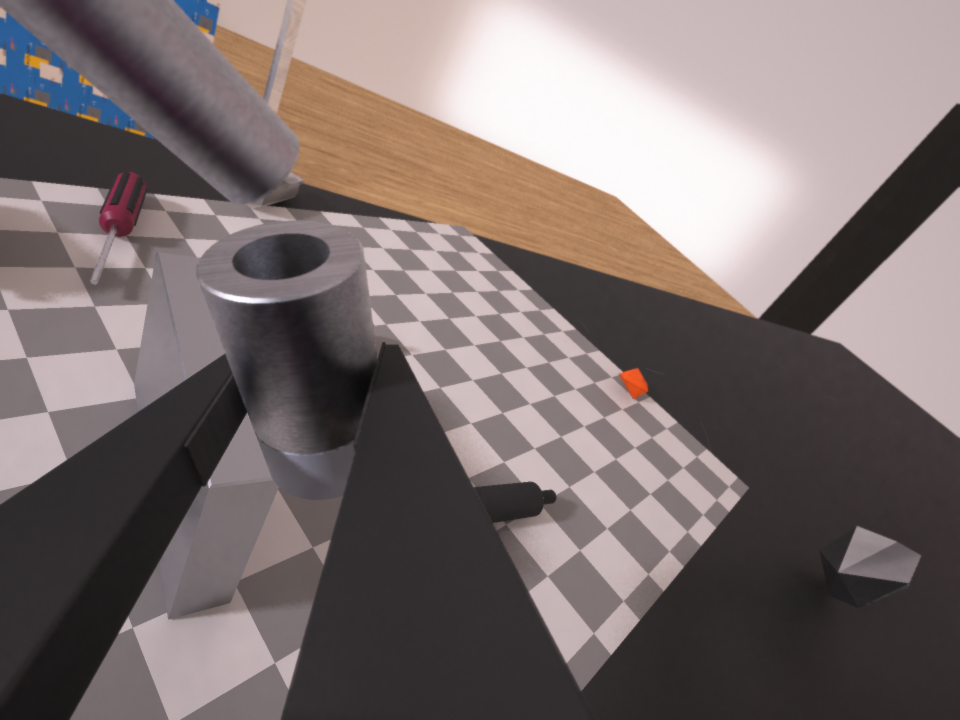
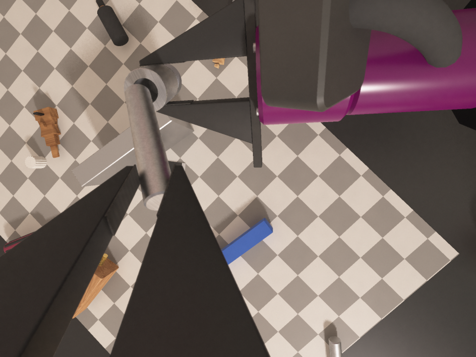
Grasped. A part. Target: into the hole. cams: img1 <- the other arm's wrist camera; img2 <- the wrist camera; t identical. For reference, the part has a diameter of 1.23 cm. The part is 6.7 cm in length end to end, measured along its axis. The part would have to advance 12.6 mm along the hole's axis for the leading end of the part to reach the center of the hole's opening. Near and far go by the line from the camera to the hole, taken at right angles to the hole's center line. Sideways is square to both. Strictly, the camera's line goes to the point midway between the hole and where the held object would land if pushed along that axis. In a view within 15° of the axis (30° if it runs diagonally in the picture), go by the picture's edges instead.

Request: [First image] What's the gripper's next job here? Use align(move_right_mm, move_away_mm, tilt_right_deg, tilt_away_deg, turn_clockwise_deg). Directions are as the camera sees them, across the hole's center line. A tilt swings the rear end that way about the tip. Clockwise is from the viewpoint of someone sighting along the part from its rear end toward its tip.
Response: align(-0.7, 0.4, 33, 7, 0)
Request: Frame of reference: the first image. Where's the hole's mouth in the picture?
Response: (282, 255)
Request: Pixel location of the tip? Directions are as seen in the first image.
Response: (267, 171)
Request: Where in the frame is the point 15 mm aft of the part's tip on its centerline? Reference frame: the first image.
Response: (164, 73)
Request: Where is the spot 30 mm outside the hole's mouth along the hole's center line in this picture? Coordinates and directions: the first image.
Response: (223, 16)
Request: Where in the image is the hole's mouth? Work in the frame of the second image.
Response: (145, 91)
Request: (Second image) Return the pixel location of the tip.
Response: (137, 93)
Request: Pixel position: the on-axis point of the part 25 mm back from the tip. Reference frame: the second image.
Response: (144, 126)
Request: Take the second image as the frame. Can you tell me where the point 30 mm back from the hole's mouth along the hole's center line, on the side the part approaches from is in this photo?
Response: (125, 102)
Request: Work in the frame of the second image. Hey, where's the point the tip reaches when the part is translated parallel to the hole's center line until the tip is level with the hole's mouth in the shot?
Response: (145, 89)
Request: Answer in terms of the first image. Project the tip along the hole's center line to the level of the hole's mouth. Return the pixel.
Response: (287, 255)
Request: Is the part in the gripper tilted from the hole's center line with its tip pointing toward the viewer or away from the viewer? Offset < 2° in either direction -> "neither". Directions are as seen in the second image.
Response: away
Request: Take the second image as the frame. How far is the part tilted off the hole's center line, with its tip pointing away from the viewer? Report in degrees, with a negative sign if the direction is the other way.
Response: 8
